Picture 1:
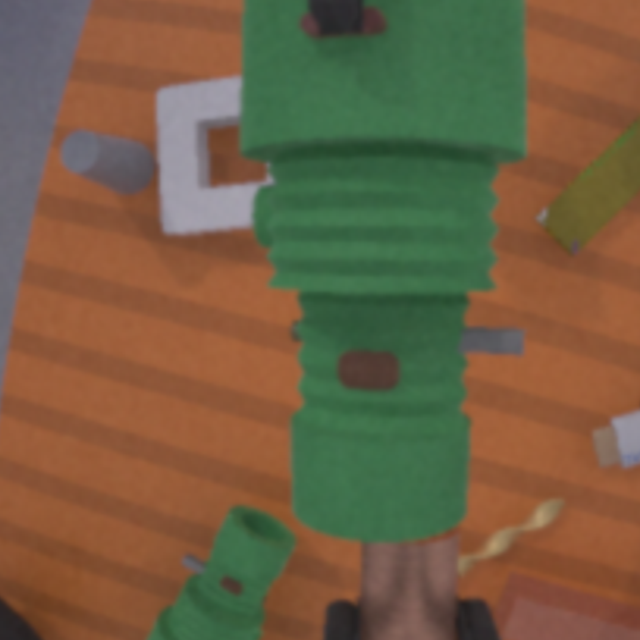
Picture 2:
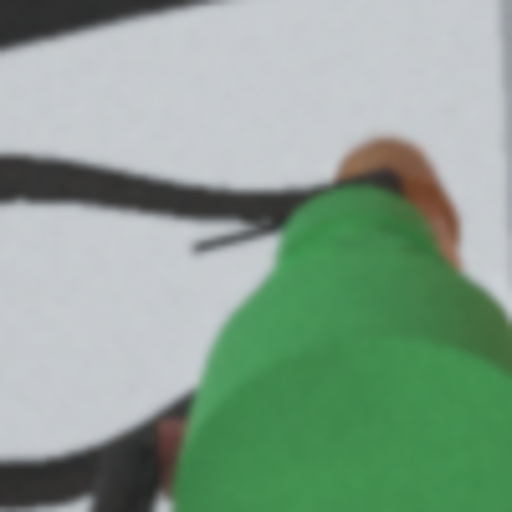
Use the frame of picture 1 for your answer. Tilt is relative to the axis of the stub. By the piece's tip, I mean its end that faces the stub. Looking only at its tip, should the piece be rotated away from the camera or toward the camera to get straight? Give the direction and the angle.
Toward the camera, 2°
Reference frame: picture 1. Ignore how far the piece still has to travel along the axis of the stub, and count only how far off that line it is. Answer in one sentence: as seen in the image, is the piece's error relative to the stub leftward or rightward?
Its error is leftward.
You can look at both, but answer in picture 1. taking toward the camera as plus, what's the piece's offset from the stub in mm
+9.9 mm
